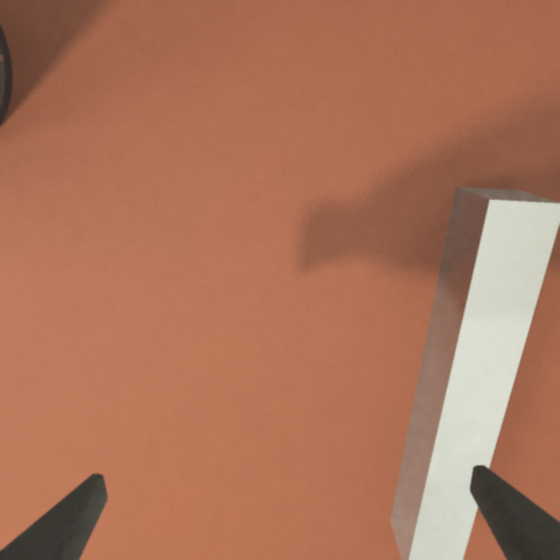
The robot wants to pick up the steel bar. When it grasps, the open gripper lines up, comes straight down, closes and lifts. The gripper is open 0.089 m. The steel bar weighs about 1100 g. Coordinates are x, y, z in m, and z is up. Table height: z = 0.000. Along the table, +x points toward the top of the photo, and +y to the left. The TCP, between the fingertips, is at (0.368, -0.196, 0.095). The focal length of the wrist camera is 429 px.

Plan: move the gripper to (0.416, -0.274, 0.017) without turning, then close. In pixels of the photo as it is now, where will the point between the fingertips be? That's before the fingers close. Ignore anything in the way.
(490, 219)

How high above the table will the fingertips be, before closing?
0.017 m

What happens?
It swings in the fingers, since they grip too far from its center of mass.

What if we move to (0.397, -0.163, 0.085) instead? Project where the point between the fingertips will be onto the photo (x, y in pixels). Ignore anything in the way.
(150, 357)

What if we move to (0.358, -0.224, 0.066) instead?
(372, 434)
